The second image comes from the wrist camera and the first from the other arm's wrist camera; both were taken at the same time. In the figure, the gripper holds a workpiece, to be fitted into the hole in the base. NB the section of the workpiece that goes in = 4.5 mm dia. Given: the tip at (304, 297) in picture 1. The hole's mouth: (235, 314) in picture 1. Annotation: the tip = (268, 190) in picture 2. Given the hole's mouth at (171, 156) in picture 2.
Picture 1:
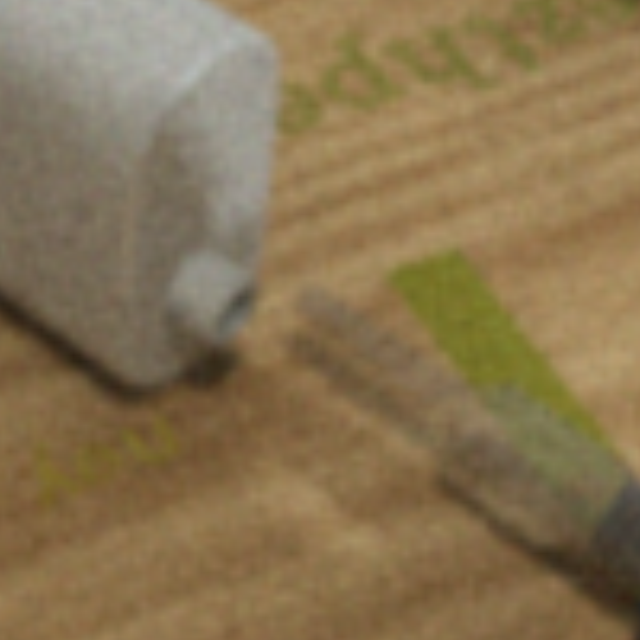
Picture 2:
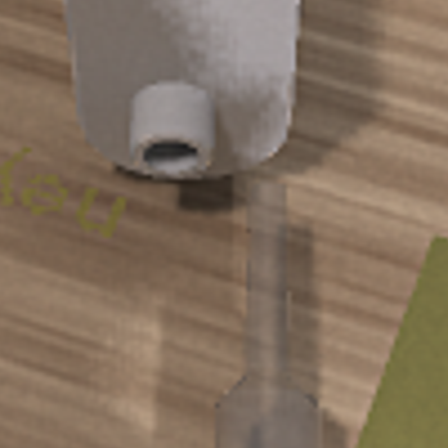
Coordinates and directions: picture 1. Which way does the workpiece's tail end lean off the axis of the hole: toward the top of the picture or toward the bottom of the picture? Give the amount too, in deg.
0.0 degrees
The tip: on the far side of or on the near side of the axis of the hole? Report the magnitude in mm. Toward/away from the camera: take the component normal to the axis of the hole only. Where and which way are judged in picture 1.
9 mm to the far side
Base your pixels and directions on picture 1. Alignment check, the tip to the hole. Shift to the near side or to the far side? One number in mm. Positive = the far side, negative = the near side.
-9
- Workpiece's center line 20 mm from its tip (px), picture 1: (461, 406)
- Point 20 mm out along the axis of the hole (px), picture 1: (395, 427)
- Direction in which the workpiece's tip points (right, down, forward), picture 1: [-0.74, -0.59, 0.34]
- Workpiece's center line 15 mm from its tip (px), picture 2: (267, 330)
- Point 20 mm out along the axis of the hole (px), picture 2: (164, 345)
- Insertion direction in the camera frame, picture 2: [0.04, -0.89, 0.45]
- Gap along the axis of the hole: 1 mm
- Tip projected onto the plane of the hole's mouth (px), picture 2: (268, 179)
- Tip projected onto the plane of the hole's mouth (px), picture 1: (294, 290)
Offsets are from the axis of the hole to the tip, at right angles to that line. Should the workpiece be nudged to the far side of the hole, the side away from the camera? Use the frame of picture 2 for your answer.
No
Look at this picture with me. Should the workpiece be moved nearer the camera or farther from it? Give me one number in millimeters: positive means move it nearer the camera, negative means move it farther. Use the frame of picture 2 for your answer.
+4 mm
